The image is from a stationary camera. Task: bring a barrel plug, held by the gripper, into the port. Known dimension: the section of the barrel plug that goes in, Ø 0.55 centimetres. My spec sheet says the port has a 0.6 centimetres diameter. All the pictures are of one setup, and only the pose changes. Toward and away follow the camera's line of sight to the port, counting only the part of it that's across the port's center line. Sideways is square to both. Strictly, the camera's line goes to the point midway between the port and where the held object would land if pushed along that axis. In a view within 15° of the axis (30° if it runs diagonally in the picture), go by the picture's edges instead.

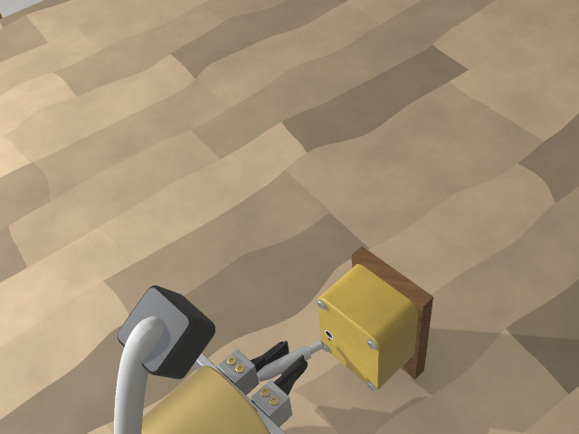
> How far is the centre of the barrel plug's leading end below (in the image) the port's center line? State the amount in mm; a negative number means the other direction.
+1.5
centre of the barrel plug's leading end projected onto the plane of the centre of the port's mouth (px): (329, 337)

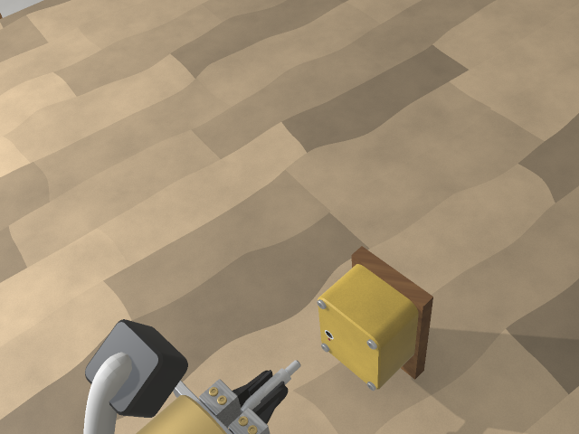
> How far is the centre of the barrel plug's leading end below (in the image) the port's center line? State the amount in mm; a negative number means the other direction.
0.0
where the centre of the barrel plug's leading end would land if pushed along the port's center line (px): (329, 334)

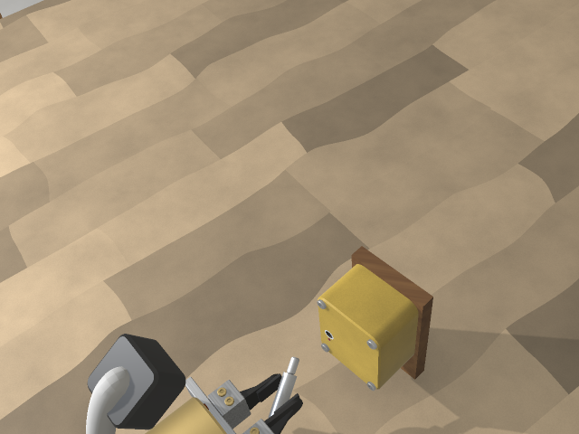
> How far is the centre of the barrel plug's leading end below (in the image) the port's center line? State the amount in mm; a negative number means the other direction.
-3.6
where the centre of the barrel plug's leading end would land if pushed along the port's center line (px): (324, 331)

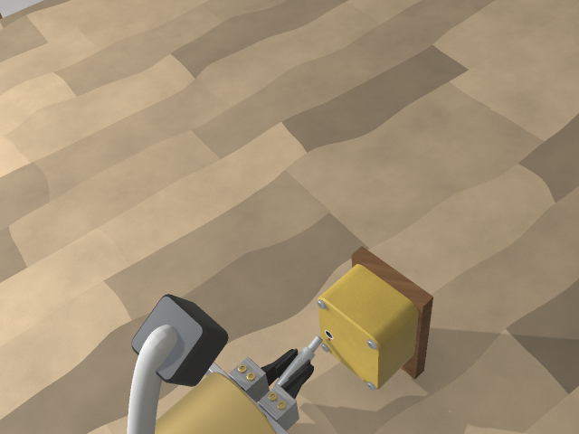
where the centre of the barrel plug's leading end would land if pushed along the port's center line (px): (322, 335)

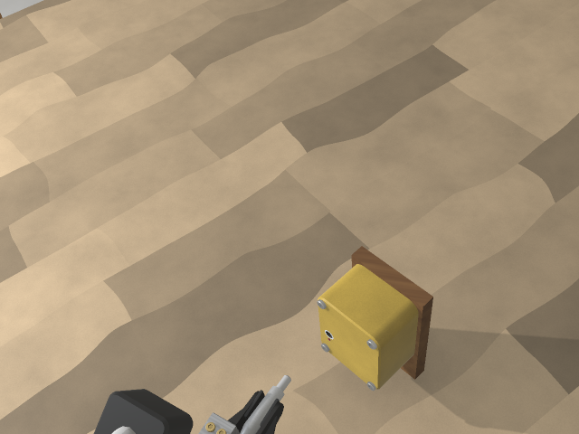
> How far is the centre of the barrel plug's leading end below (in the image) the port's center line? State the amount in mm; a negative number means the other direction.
+2.4
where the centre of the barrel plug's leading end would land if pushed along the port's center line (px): (332, 337)

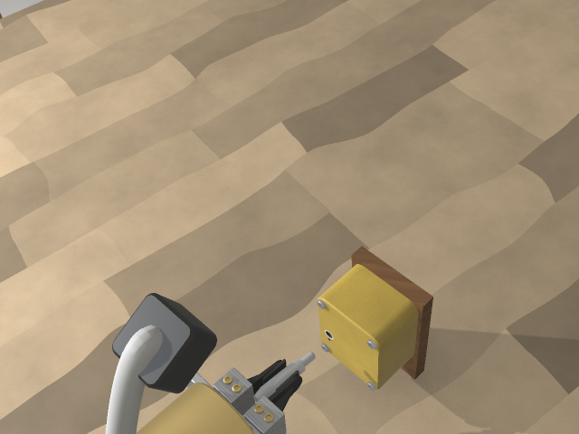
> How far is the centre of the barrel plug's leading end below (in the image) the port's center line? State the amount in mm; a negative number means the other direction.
+2.5
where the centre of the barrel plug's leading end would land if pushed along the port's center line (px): (333, 335)

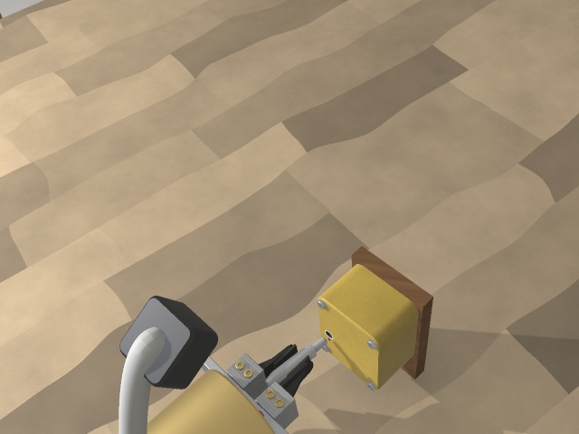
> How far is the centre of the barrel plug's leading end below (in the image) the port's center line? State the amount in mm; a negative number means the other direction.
+0.8
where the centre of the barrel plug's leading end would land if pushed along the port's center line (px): (329, 336)

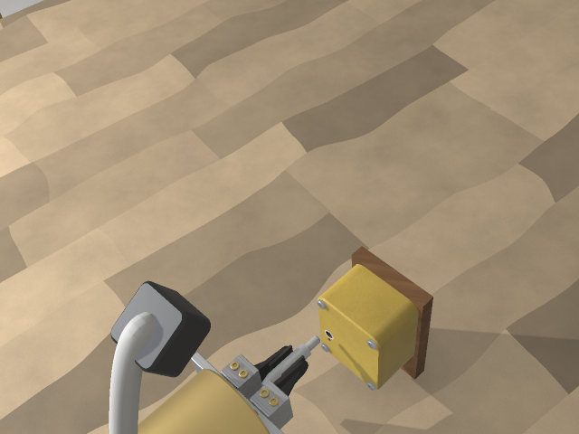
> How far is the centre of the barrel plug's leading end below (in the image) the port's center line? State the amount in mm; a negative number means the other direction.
-2.9
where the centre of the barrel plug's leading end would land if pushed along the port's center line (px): (327, 330)
